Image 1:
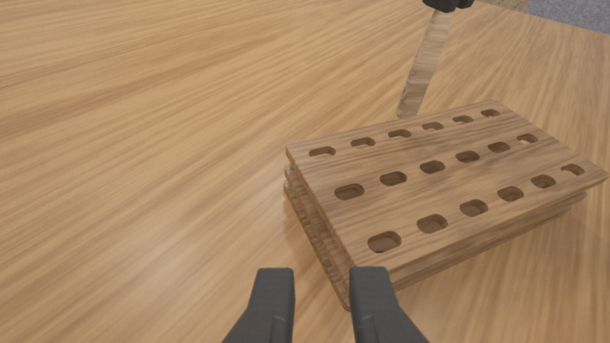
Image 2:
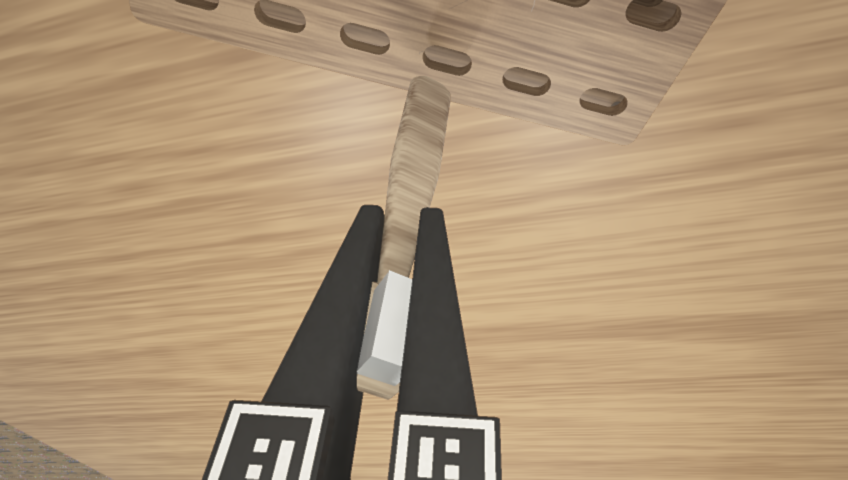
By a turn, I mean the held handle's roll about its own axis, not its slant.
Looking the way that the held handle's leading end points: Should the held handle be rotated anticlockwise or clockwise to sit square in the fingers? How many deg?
27° anticlockwise

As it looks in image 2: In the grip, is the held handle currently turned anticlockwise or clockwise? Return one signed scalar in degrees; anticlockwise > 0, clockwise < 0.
-27

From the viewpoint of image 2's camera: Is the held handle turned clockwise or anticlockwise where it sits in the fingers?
clockwise

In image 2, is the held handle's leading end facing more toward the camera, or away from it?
away
